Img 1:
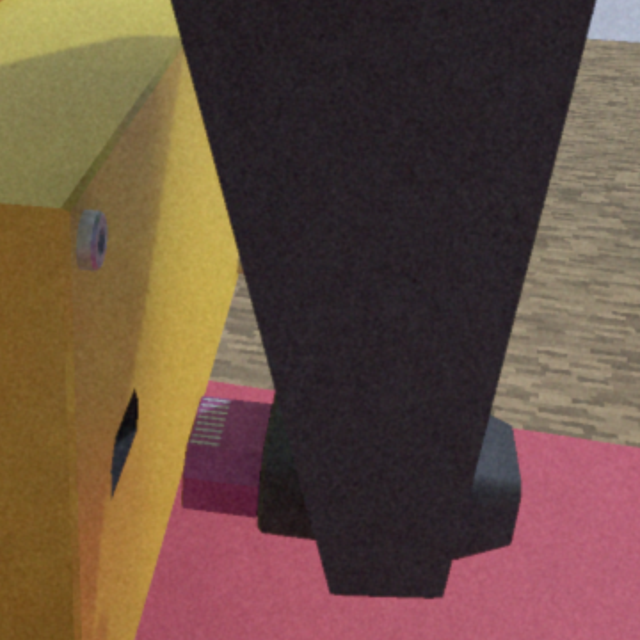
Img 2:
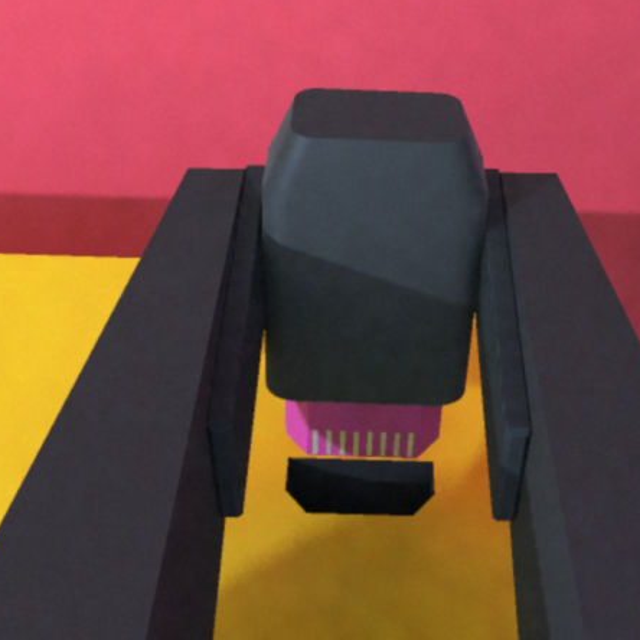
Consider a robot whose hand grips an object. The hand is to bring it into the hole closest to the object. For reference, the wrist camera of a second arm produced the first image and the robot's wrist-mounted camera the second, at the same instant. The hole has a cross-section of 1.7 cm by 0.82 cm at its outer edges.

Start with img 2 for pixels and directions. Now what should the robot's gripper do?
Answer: It's lined up and straight, so guide it straight in.
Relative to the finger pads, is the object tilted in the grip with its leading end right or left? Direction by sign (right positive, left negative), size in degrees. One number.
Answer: -2
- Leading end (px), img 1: (192, 444)
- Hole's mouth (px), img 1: (125, 437)
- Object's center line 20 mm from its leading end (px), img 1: (349, 464)
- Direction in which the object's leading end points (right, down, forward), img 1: [-0.98, -0.10, 0.17]
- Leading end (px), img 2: (362, 431)
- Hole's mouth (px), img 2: (360, 486)
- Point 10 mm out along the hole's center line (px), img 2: (362, 423)
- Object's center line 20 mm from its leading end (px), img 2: (369, 286)
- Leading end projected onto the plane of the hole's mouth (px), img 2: (360, 487)
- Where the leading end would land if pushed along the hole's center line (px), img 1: (125, 436)
